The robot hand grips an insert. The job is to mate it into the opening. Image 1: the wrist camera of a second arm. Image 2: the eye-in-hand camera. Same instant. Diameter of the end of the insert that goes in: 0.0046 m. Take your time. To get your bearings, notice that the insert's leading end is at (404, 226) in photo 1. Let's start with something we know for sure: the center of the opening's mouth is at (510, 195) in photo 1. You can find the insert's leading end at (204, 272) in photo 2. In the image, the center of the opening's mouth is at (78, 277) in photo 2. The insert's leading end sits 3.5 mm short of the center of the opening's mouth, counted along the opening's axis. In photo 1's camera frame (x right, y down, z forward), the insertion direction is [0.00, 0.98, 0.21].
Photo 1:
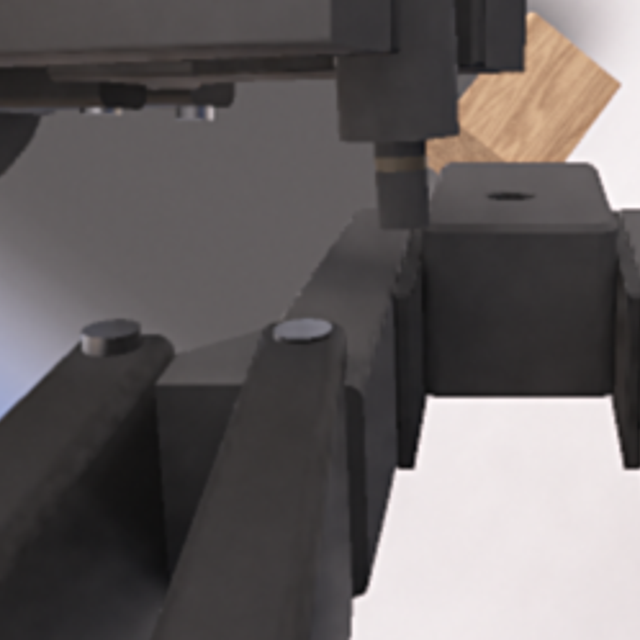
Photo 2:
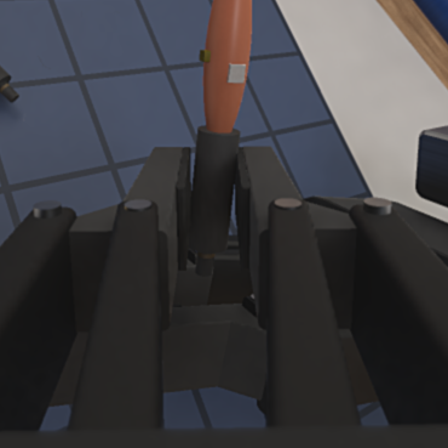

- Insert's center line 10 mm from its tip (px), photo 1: (398, 113)
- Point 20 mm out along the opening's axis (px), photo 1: (510, 16)
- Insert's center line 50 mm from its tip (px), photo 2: (224, 82)
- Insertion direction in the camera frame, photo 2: [-0.16, 0.97, 0.17]
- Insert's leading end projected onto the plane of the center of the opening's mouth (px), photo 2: (201, 285)
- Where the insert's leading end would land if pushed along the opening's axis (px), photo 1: (405, 264)
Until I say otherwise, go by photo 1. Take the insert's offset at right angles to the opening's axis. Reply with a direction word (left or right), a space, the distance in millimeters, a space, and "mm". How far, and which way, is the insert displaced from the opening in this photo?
left 10.5 mm
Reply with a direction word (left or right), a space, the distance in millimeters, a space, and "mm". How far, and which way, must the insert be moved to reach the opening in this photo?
right 10.5 mm
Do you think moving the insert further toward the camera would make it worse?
Yes
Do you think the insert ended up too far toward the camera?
Yes
